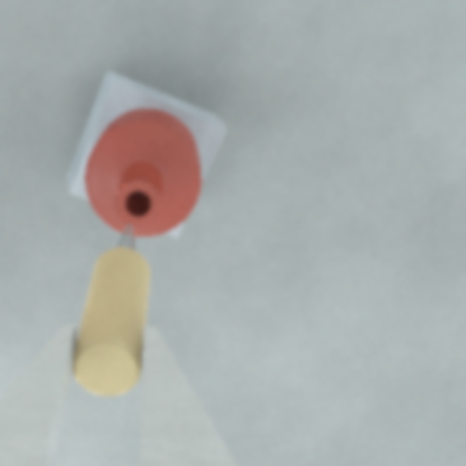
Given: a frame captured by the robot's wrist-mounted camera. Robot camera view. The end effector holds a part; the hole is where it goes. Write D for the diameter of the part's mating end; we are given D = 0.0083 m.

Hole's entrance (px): [138, 203]
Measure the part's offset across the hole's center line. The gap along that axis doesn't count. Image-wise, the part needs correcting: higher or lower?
Lower
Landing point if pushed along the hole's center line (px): [136, 193]
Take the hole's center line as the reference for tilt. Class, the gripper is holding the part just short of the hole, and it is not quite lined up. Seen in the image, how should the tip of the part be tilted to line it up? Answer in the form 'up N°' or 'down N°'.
down 6°
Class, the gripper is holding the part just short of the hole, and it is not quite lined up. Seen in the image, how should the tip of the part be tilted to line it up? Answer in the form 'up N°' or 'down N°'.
down 6°
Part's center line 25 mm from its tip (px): [123, 265]
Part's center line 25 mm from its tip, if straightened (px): [123, 255]
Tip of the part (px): [129, 226]
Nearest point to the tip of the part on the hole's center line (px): [131, 237]
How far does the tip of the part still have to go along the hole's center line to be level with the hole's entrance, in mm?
Can't tell exactly from nearly end-on: roughly 33 to 58 mm. A look from the side would help.
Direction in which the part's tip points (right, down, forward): [0.05, -0.49, 0.87]
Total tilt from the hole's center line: 6°
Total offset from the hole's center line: 3.2 mm
